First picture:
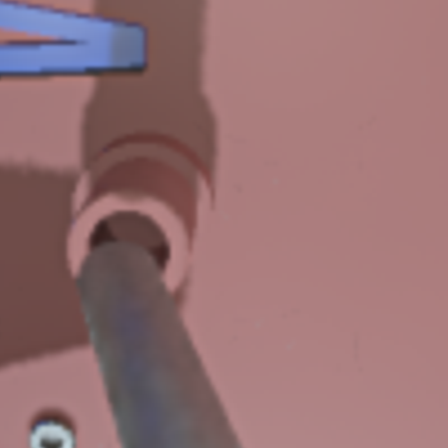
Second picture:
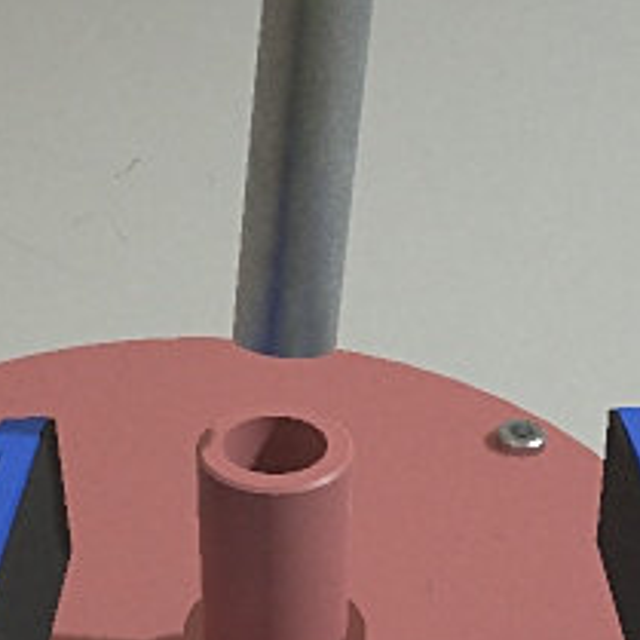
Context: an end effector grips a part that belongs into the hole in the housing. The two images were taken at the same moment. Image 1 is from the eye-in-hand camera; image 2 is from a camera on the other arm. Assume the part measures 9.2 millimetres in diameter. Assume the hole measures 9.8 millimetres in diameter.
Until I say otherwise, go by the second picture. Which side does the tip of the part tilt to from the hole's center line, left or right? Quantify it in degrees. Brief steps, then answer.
Tip at [284, 341]
20 mm back along its center line: [306, 117]
If it were straight, that would be at [286, 129]
The difference has a component of 19.4 px right
At about 12.04 px/mm, that's 19.4 / 12.04 = 1.6 mm
Its rear end leans asin(1.6 / 20) = 5° that way, so its tip points left
So: Left, 5°

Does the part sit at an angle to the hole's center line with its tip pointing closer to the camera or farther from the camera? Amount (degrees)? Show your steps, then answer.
If it were straight, the part would be seen about 60° from end-on
It's seen about 72° from end-on
Its rear end leans 72 - 60 = 12° farther from the camera, so its tip points closer to the camera
So: Closer, 12°

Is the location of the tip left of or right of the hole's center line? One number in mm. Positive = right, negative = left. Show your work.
Tip at [284, 341], hole at [275, 444]
Gap along the axis ≈ 11.1 mm
Pushed straight in, it lands at [283, 445]
Its miss has a component of 8.5 px right
Scale that way ≈ 10.81 px/mm
Offset = 8.5 / 10.81 = 0.8 mm
So: 0.8
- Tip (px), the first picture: [118, 280]
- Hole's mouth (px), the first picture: [128, 250]
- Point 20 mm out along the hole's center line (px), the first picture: [111, 294]
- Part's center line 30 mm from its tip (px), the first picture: [155, 382]
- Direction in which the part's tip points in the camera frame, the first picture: [-0.24, -0.06, 0.97]
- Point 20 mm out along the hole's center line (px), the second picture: [276, 249]
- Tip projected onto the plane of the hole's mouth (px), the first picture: [127, 257]

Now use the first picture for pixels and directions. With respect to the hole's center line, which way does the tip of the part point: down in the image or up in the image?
Up

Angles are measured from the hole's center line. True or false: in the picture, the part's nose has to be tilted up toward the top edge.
False
